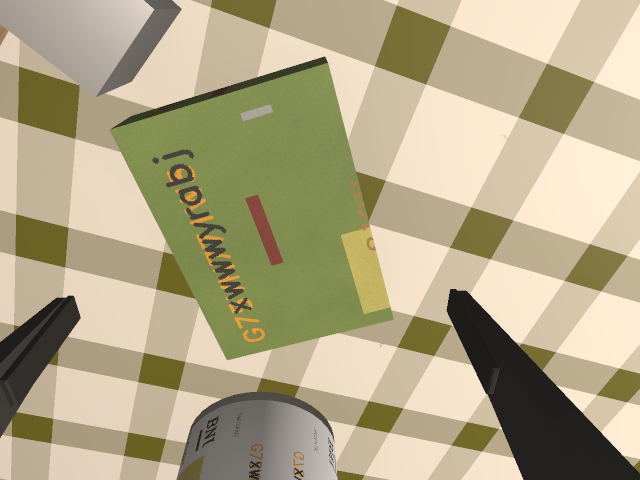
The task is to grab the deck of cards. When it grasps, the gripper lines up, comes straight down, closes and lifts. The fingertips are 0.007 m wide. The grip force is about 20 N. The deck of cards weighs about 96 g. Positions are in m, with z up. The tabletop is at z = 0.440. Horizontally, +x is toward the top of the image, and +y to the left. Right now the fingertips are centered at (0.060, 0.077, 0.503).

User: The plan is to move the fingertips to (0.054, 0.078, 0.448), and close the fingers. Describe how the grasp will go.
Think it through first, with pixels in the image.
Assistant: Open fingertips: (147, 228) and (397, 224)
Their height above the table: 0.008 m
Way in: clear.
The fingers overlap it by 0.011 m from their tips.
Width at the pads: 0.070 m
Once gripped, the pads press on it about 15° from head-on.
Weight: about 96 g
Center of mass: (270, 224), 0.002 m horizontally from the middle of where it's gripped
The pads can hold that.
Answer: It's held firmly, and lifts cleanly.

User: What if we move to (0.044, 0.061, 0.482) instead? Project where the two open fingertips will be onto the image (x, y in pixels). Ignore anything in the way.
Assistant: (176, 307) and (472, 301)

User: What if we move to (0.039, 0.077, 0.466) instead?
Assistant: (143, 289) and (408, 285)

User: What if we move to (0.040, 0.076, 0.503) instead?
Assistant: (101, 368) and (441, 361)

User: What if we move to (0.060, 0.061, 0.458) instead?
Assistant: (188, 223) and (455, 220)

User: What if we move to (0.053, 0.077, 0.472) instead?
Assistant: (129, 264) and (416, 259)
